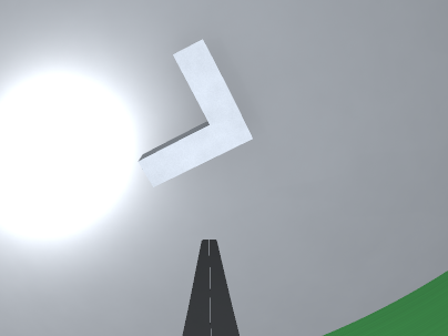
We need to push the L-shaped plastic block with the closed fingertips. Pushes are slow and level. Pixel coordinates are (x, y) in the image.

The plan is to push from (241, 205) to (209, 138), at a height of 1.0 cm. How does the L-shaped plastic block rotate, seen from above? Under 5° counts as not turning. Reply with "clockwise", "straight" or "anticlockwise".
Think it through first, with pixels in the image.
In the image, it goes mostly up.
The center of mass is at (199, 121).
The push's line passes through the center of mass.
Pushing up, through the center of mass, slides it with almost no turn.
Answer: straight
